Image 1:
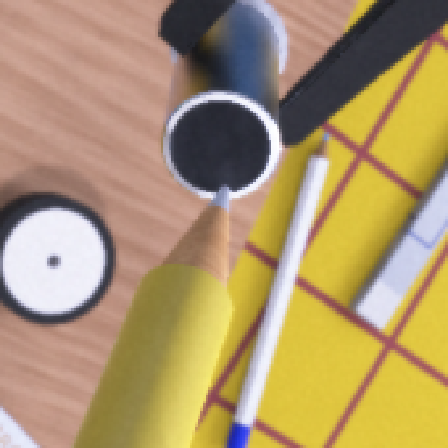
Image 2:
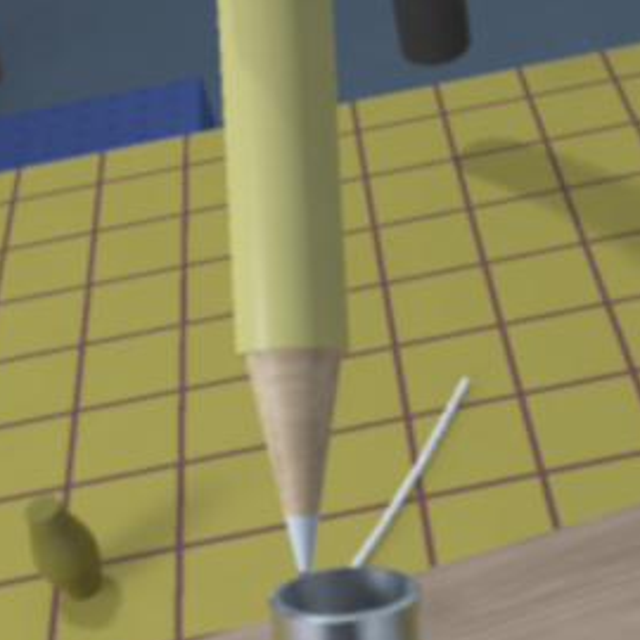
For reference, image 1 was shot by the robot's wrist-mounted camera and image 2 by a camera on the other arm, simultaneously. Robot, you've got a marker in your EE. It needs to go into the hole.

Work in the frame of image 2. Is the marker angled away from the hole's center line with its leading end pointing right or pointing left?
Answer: left
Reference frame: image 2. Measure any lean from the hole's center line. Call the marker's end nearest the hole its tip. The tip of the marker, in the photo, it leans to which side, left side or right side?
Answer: left
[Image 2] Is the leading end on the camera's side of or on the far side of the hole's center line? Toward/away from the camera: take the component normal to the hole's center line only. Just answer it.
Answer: far side
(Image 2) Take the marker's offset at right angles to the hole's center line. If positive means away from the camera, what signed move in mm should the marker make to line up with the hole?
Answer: -4.7 mm
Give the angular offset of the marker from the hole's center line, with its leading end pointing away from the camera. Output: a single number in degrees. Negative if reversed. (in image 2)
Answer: -16
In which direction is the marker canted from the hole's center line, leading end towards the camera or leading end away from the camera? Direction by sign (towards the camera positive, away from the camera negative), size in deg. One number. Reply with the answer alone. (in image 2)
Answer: 16
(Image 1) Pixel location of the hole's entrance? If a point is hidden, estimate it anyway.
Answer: (220, 147)
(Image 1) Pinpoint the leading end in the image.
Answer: (225, 189)
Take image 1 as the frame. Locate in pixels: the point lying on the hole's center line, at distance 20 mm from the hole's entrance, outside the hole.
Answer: (215, 203)
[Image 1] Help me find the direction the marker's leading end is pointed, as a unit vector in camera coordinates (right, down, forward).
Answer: [0.21, -0.62, 0.76]
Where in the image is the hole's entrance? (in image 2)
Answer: (344, 590)
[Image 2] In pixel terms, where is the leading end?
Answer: (305, 570)
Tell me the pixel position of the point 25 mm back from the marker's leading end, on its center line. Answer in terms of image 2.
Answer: (294, 367)
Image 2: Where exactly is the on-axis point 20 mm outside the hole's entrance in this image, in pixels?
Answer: (332, 427)
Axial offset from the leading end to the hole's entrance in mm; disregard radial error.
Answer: 1.3 mm
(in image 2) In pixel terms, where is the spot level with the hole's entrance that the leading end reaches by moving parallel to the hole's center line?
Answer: (306, 580)
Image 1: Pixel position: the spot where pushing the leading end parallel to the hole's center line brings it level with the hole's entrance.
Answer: (225, 186)
